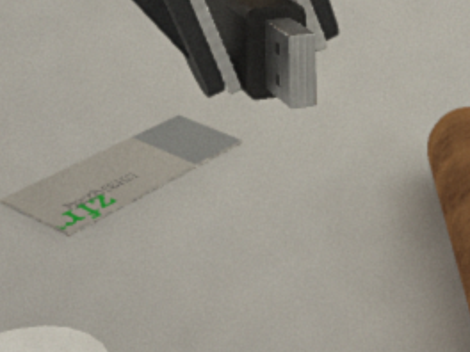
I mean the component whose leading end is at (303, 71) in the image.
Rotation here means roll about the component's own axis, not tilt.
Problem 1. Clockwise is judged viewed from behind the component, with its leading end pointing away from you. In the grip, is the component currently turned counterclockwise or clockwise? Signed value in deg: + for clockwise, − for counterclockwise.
-20
